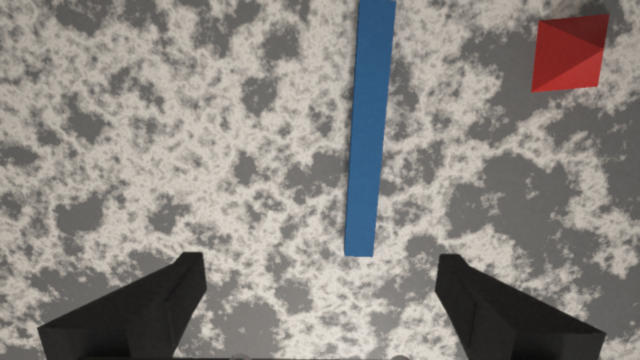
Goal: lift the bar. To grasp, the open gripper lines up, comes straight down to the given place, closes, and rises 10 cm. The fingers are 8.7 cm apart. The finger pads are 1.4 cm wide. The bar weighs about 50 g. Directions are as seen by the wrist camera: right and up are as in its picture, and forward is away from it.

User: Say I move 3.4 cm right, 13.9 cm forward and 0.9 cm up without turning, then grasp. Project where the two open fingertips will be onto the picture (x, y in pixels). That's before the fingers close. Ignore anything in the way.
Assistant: (308, 210) and (412, 211)

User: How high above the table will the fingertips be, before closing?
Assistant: 0.2 cm

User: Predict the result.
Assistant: It's held firmly, and lifts cleanly.
